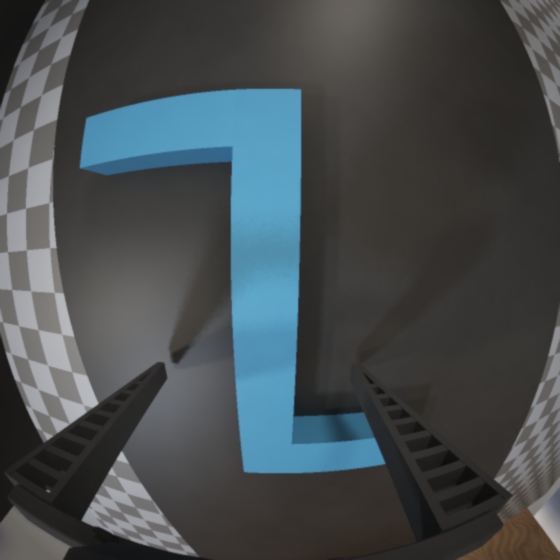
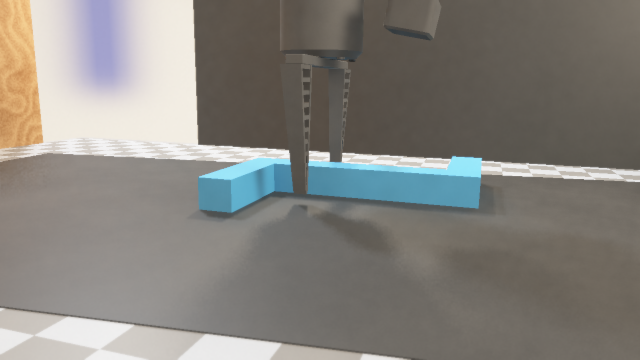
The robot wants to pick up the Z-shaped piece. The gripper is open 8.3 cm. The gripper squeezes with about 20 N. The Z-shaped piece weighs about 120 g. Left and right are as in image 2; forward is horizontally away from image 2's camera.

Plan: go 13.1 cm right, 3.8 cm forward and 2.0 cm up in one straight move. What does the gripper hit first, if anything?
The Z-shaped piece
